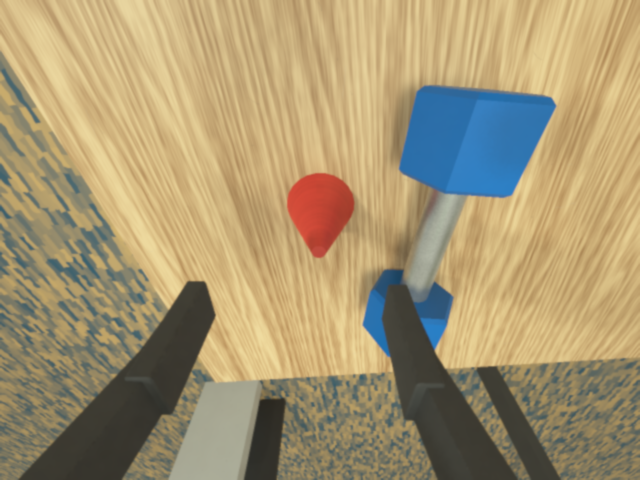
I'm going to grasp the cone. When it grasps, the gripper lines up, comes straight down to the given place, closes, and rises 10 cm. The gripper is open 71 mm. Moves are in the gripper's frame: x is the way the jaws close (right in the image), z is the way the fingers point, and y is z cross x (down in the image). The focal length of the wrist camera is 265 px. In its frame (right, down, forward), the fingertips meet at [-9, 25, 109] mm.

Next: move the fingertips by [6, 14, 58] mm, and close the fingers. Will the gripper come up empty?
No.

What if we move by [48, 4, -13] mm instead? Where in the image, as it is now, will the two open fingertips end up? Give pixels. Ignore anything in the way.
[328, 335] and [518, 339]

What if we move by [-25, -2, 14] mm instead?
[166, 272] and [322, 275]

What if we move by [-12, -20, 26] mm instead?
[196, 226] and [352, 228]

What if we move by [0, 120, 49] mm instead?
[265, 360] and [352, 362]
